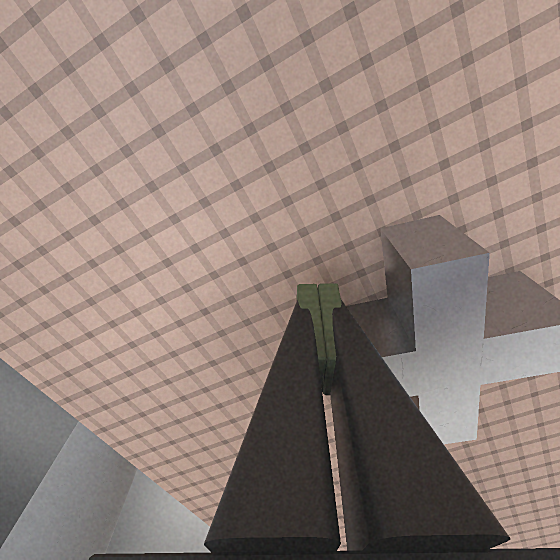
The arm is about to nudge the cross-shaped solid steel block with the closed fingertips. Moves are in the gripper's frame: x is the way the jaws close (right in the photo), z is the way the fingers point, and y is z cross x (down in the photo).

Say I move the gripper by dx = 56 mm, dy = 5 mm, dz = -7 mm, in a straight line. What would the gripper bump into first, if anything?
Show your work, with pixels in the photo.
Path of the gripper's tip: (315, 303) to (497, 325)
Height above the table: 29 mm to 34 mm
After 22 mm, a finger hits the cross-shaped solid steel block at (412, 296).
Answer: The cross-shaped solid steel block
